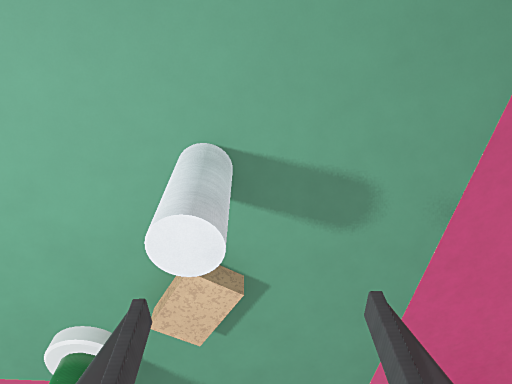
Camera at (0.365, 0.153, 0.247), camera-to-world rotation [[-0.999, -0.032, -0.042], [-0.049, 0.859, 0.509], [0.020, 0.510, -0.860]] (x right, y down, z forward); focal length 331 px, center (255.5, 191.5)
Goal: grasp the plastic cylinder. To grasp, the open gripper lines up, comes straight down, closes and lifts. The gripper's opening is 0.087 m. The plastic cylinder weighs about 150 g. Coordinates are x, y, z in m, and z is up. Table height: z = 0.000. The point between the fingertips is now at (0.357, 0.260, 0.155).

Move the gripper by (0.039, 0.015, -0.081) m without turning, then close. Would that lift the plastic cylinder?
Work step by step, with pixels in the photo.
Open fingertips: (121, 221) and (260, 216)
Their height above the table: 0.075 m
Way in: clear.
The fingers overlap it by 0.025 m from their tips.
Width at the pads: 0.045 m
Once gripped, the pads press on it head-on.
Weight: about 150 g
Center of mass: (197, 200), 0.002 m horizontally from the middle of where it's gripped
The pads can hold that.
Answer: Yes.

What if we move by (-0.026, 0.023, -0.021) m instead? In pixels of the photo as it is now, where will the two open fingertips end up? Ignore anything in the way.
(218, 308) and (393, 302)

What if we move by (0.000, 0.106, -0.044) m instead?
(184, 363) and (312, 359)

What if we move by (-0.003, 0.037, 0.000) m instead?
(166, 365) and (355, 359)

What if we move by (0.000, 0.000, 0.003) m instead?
(147, 316) and (368, 309)

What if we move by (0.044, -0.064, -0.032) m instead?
(36, 126) and (263, 119)

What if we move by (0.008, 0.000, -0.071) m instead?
(167, 211) and (315, 206)

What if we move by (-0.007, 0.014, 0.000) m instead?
(170, 332) and (375, 326)
